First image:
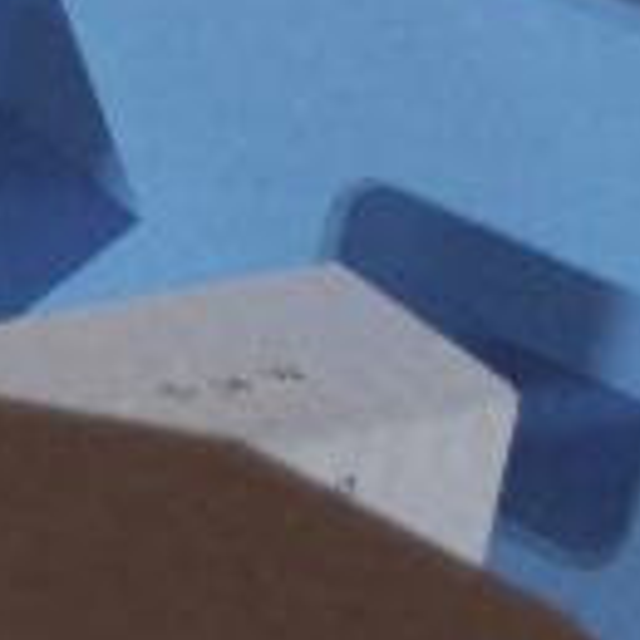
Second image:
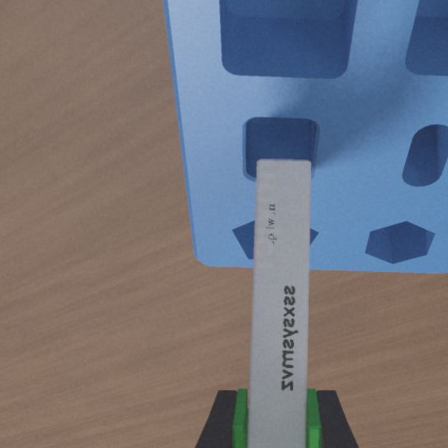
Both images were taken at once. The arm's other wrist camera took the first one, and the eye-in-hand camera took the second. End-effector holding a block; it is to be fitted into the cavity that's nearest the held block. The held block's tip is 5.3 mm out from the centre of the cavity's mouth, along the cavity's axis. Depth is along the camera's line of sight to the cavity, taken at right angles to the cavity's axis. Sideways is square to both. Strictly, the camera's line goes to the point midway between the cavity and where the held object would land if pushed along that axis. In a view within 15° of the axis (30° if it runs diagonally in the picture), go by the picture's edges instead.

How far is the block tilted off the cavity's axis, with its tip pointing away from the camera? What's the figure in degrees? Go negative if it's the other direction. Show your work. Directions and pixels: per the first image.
Tip at (411, 418)
10 mm back along its center line: (260, 449)
If it were straight, that would be at (311, 482)
The difference has a component of 32.4 px away from the camera
At about 15.18 px/mm, that's 32.4 / 15.18 = 2.1 mm
Its back end leans asin(2.1 / 10) = 12° that way, so its tip points toward the camera
Answer: -12
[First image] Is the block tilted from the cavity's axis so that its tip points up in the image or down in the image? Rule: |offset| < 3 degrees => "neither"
down
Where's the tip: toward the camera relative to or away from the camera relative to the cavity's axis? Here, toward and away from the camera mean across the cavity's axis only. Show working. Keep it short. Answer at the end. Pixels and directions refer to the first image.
The first image: tip at (411, 418), cavity at (476, 373)
The second image: tip at (284, 171), cavity at (279, 152)
Let g be the gap along the axis, d the offset away from the first image's camera, and s the offset downward in the first image
s ≈ 0.1 mm
In the first image it looks 4.1 mm out along the axis: 0.59 g + 0.81 d = 4.1
In the second image it looks 1.0 mm across the axis (right is positive): 0.78 d + 0.63 s = 1.0
Solving: g = 5.3 mm, d = 1.2 mm
Answer: away
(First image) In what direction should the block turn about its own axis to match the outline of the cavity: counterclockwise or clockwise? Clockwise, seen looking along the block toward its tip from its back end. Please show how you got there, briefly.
Across its tip, its midline runs from (393, 504) to (429, 331)
Matched to the cavity, that would run from (391, 502) to (431, 333)
So it's rolled about 2° counterclockwise
Answer: clockwise
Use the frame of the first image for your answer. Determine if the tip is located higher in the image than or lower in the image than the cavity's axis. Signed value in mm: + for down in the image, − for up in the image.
0.1
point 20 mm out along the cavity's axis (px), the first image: (275, 501)
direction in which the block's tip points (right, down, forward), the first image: [0.87, -0.15, 0.47]
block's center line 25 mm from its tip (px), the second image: (281, 279)
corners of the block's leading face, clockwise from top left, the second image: (259, 158), (308, 159), (306, 183), (262, 182)
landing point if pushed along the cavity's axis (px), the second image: (284, 154)
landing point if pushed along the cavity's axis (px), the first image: (462, 386)
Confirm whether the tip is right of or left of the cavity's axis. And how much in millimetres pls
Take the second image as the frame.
1.0 mm right
